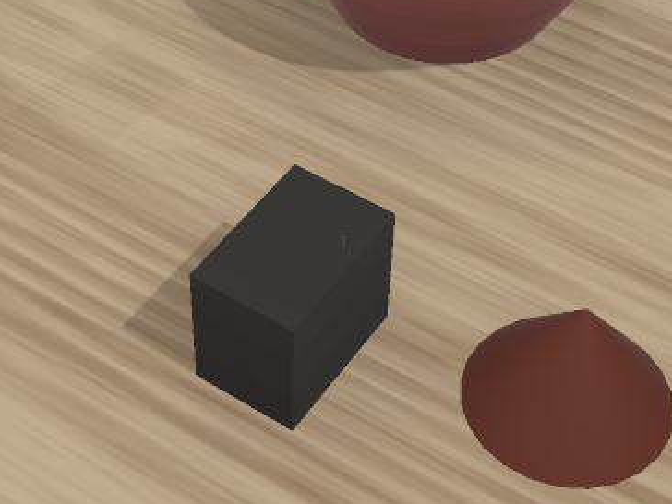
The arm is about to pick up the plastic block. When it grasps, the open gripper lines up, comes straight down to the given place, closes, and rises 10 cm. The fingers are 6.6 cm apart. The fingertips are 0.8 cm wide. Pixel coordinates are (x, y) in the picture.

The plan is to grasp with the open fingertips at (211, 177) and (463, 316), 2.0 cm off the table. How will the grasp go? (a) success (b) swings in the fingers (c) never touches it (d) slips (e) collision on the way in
a
